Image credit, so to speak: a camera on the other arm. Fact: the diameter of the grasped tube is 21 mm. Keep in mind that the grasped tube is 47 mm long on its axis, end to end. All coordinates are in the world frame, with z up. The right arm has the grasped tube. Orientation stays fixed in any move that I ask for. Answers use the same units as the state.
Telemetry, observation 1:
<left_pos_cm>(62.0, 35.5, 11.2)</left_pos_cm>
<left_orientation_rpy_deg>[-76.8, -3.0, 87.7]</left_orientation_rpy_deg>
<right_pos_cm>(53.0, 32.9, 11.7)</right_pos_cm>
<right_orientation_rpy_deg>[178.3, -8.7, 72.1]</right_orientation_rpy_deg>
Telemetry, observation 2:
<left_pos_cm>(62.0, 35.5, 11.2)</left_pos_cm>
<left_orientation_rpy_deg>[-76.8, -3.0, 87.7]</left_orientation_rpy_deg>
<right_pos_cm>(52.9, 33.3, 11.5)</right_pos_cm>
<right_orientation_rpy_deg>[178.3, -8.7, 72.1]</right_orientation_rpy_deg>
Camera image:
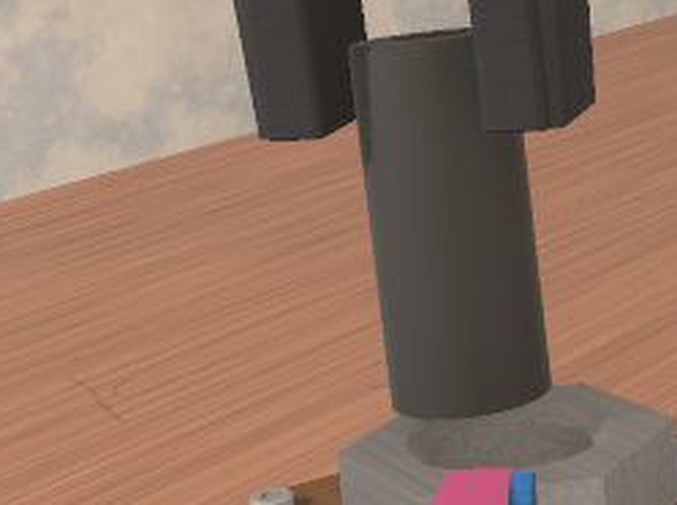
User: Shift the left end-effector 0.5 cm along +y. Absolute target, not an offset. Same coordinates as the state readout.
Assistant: (62.0, 36.0, 11.2)
